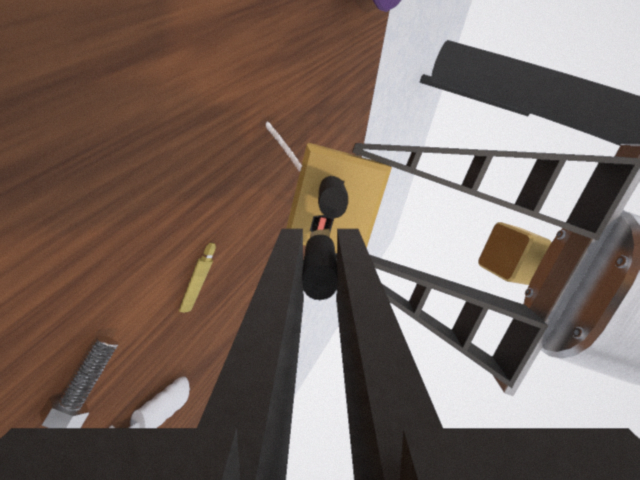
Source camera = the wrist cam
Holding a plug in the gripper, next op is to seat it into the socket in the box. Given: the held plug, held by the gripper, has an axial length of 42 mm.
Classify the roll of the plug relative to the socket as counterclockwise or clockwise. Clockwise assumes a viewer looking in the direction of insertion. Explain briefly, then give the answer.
Across its tip, its midline runs from (310, 240) to (330, 239)
Matched to the socket, that would run from (311, 237) to (329, 242)
So it's rolled about 18° counterclockwise
Answer: counterclockwise

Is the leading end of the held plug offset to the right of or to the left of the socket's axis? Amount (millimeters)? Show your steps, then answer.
Tip at (320, 239), socket at (321, 225)
Gap along the axis ≈ 16.0 mm
Pushed straight in, it lands at (320, 229)
Its miss has a component of 1.0 px left
Scale that way ≈ 2.38 px/mm
Offset = 1.0 / 2.38 = 0.4 mm
Answer: 0.4 mm left

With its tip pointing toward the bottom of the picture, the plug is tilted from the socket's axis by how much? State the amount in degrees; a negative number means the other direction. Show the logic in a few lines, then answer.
Tip at (320, 239)
30 mm back along its center line: (320, 267)
If it were straight, that would be at (320, 267)
The difference has a component of 0.0 px toward the bottom of the picture
At about 3.1 px/mm, that's 0.0 / 3.1 = 0.0 mm
Its tail end leans asin(0.0 / 30) = 0° that way
Answer: 0

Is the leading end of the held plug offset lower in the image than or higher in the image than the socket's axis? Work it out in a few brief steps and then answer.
Tip at (320, 239), socket at (321, 225)
Gap along the axis ≈ 16.0 mm
Pushed straight in, it lands at (320, 229)
Its miss has a component of 3.2 px toward the bottom of the picture
Scale that way ≈ 2.3 px/mm
Offset = 3.2 / 2.3 = 1.4 mm
Answer: lower
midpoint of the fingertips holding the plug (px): (319, 264)
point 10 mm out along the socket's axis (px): (321, 232)
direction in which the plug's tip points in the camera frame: [0.00, -0.28, 0.96]
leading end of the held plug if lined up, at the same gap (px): (321, 236)
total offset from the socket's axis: 1.4 mm
